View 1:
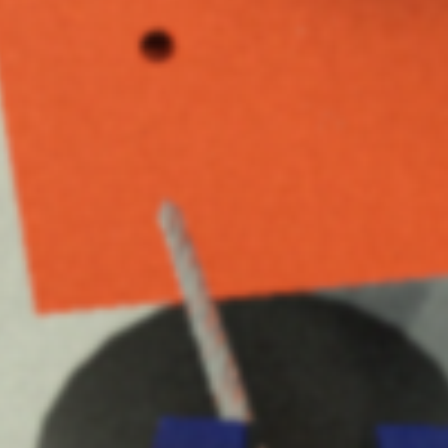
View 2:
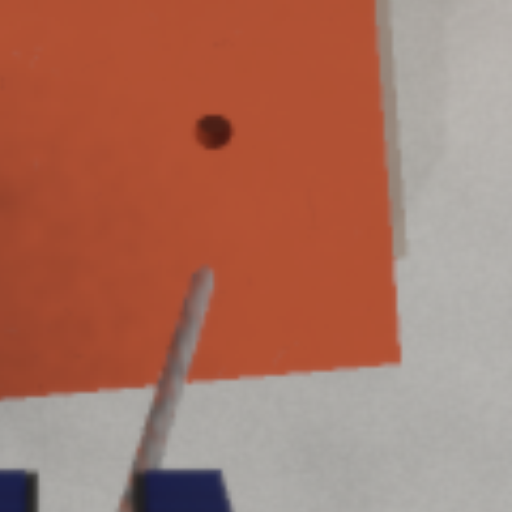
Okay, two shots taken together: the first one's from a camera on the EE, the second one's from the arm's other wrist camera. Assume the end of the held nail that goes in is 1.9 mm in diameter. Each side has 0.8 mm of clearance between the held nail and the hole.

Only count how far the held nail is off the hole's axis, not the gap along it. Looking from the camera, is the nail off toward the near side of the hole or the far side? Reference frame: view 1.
Far side
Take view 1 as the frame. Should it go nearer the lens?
Yes
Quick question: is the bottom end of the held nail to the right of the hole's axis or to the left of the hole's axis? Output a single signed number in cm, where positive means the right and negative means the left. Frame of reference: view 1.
+0.03
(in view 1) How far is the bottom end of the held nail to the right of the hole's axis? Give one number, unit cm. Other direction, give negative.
+0.03
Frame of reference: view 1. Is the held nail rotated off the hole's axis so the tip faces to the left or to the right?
Left
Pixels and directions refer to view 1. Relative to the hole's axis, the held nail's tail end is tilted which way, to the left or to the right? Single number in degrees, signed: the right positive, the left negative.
+7.3
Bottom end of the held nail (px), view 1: [165, 199]
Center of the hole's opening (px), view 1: [157, 46]
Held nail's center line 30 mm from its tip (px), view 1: [229, 396]
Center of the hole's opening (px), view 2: [213, 132]
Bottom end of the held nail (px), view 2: [207, 265]
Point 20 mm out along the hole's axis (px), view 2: [212, 229]
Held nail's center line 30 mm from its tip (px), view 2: [151, 449]
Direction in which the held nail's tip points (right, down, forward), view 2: [0.17, -0.50, 0.85]
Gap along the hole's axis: 3.02 cm
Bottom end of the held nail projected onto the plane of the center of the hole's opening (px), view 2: [209, 114]
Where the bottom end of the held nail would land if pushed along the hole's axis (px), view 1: [161, 63]
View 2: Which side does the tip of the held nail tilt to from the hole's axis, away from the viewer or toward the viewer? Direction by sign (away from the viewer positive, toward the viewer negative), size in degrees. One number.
+1.0
